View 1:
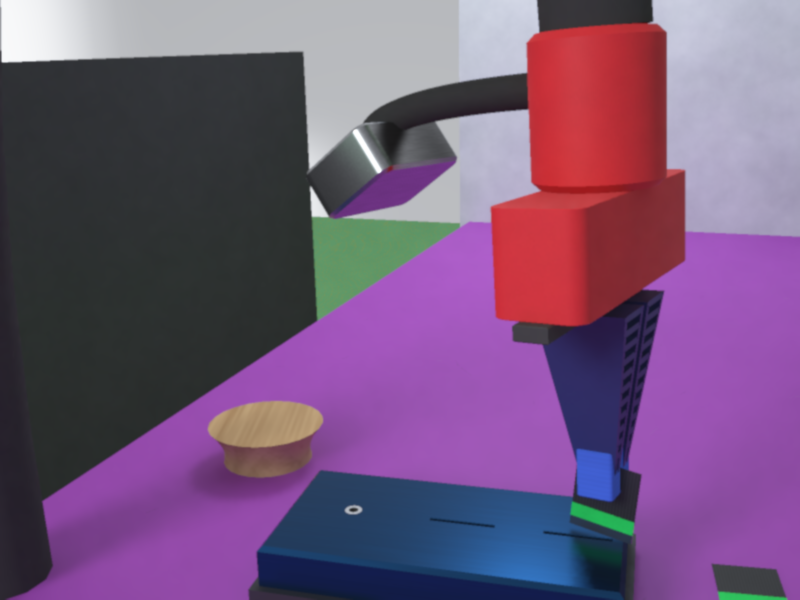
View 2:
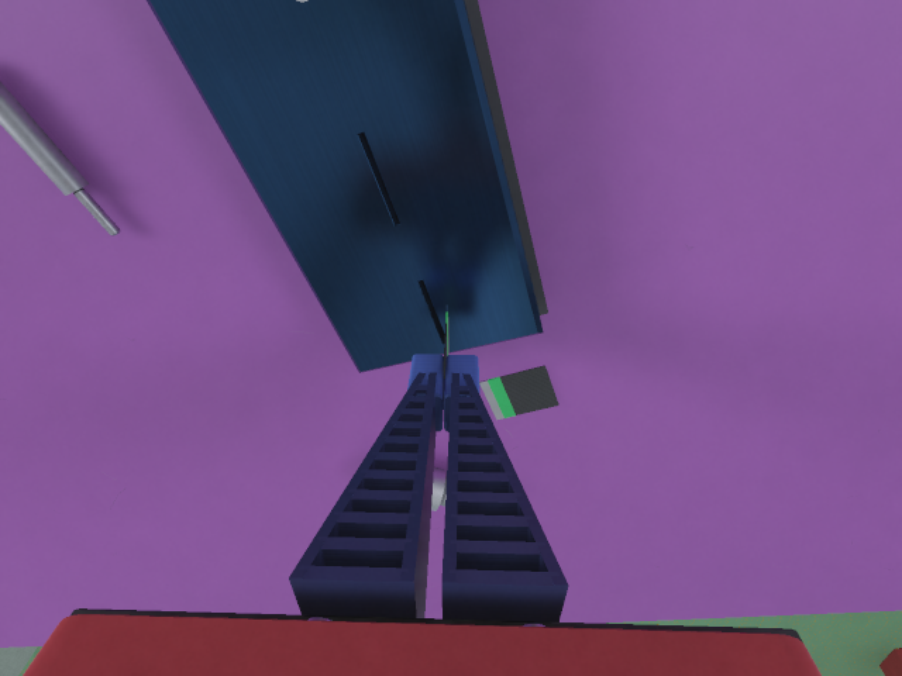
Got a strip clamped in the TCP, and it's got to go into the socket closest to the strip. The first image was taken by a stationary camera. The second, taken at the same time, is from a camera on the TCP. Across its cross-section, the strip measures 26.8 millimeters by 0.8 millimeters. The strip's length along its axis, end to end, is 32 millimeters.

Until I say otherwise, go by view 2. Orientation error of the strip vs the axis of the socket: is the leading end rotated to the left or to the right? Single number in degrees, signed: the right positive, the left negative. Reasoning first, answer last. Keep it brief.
Leading end at (447, 333)
10 mm back along its center line: (446, 352)
If it were straight, that would be at (446, 351)
The difference has a component of 0.7 px to the right
At about 2.89 px/mm, that's 0.7 / 2.89 = 0.2 mm
Its rear end leans asin(0.2 / 10) = 1° that way, so its leading end points to the left
Final answer: -1

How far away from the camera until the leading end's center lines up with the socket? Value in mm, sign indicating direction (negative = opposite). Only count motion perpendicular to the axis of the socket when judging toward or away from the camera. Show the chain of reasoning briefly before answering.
View 2: leading end at (447, 333), socket at (433, 314)
View 1: leading end at (600, 533), socket at (577, 536)
Let g be the gap along the axis, d the offset away from view 2's camera, and s the offset to the right in view 2
s ≈ 5.7 mm
In view 2 it looks 6.5 mm out along the axis: 0.56 g + 0.82 d - 0.03 s = 6.5
In view 1 it looks 2.0 mm out along the axis: 0.86 g - 0.23 d + 0.45 s = 2.0
Solving: g = 1.3 mm, d = 7.3 mm
Final answer: -7.3

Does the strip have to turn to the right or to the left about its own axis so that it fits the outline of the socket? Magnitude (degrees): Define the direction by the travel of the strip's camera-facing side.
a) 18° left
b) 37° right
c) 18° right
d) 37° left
a

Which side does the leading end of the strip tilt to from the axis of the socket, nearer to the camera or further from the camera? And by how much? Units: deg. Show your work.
Leading end at (447, 333)
10 mm back along its center line: (446, 352)
If it were straight, that would be at (446, 351)
The difference has a component of 1.7 px further from the camera
At about 2.25 px/mm, that's 1.7 / 2.25 = 0.8 mm
Its rear end leans asin(0.8 / 10) = 5° that way, so its leading end points nearer to the camera
Final answer: Nearer, 5°
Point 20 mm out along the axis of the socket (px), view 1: (579, 492)
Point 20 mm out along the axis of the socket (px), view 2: (429, 349)
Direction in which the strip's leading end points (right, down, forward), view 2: [0.03, -0.66, 0.75]
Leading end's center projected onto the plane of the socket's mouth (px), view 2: (447, 331)
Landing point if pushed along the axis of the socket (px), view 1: (599, 535)
